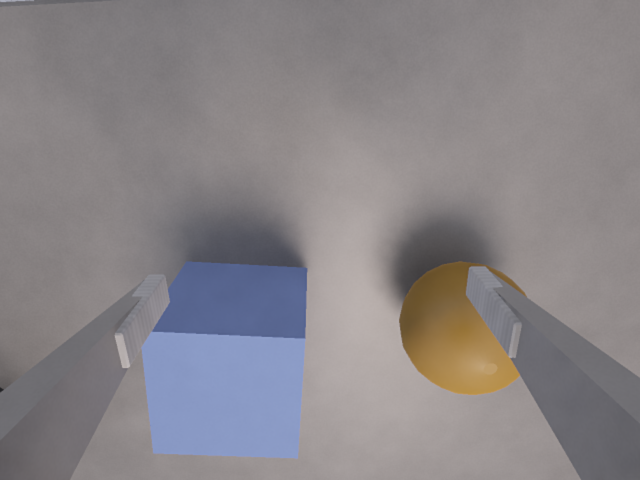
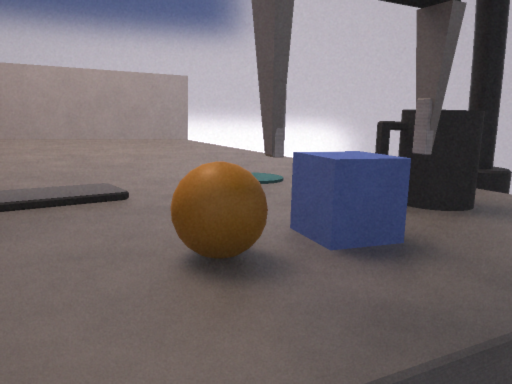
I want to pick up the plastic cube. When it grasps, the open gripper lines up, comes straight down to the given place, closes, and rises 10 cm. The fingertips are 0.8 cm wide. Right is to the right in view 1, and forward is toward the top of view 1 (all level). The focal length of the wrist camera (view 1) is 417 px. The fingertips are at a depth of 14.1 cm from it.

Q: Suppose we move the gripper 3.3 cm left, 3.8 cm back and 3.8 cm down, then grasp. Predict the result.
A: It's held firmly, and lifts cleanly.
